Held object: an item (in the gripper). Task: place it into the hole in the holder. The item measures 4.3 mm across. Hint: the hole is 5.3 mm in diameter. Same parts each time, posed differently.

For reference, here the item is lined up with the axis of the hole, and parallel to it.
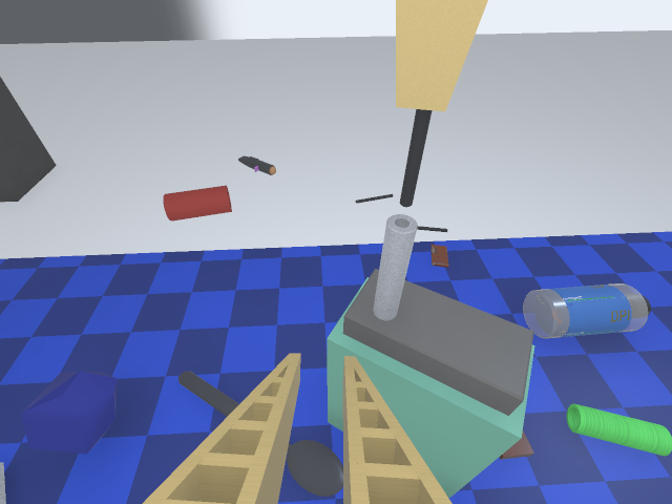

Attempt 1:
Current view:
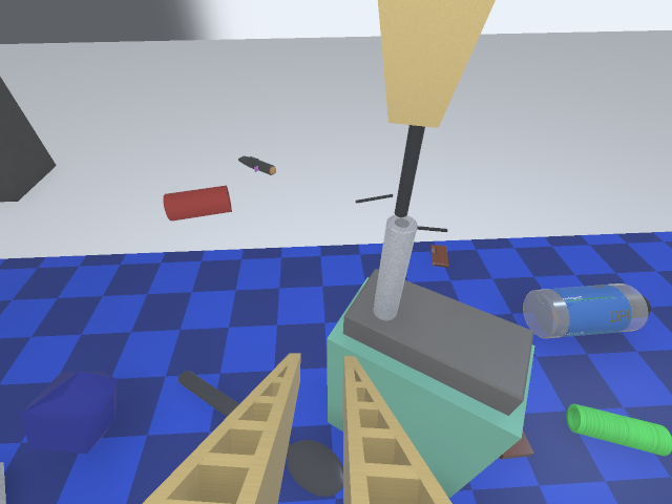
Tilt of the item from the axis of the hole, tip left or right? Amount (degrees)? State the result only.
0.0°
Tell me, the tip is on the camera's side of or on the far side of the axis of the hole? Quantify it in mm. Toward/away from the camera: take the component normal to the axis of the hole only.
Camera's side, 5.2 mm
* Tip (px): (400, 214)
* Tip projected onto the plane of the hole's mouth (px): (397, 231)

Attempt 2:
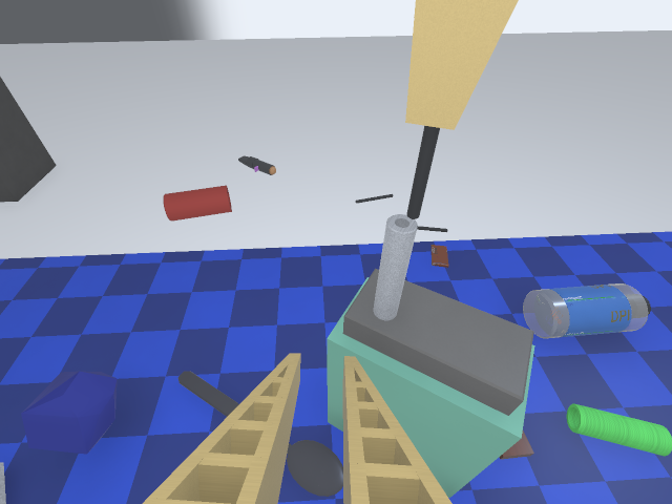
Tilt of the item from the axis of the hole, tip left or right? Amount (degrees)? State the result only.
0.0°
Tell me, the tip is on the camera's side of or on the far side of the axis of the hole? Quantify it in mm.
Camera's side, 1.4 mm
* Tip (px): (412, 216)
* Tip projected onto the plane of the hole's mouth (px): (410, 226)

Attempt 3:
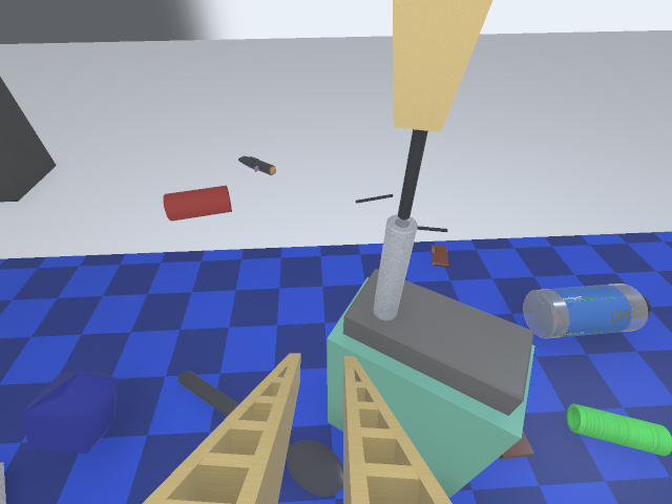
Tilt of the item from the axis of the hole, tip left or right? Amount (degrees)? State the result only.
0.0°
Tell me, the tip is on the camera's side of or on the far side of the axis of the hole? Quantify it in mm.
Camera's side, 0.3 mm
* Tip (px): (403, 217)
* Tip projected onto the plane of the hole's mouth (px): (402, 223)

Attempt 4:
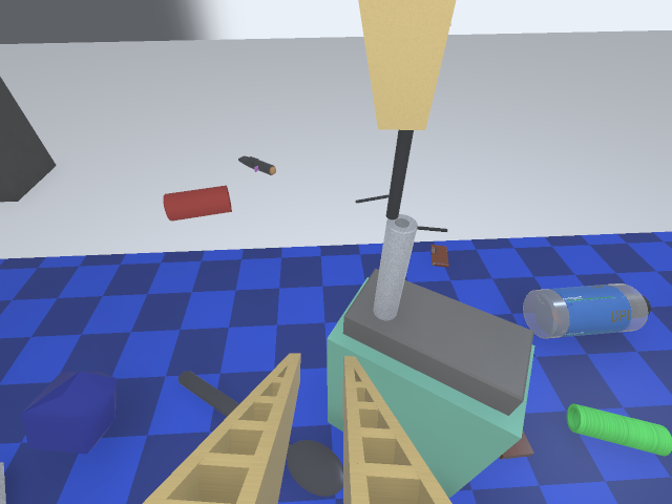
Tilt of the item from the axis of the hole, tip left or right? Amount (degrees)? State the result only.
Right, 0.1°
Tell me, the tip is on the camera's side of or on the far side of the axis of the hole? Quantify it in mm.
Camera's side, 1.6 mm
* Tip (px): (391, 217)
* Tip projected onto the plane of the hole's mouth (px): (390, 223)

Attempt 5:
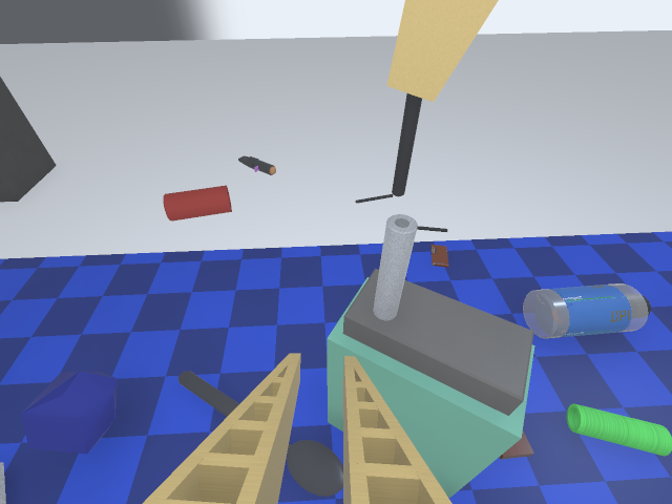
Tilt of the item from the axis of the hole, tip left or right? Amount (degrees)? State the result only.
0.0°
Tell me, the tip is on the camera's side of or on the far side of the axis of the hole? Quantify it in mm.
Far side, 0.2 mm
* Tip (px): (397, 194)
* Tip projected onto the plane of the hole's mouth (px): (393, 221)

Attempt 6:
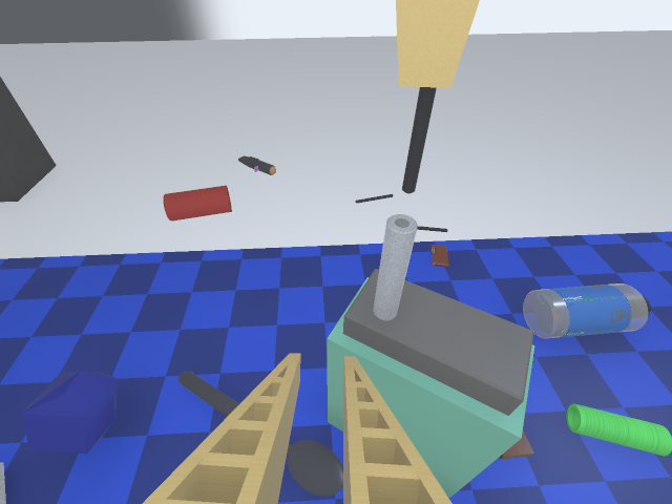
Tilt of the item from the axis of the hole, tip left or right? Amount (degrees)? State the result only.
0.0°
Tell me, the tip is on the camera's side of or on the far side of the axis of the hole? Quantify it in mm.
Far side, 0.2 mm
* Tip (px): (408, 191)
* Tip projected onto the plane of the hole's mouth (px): (402, 222)
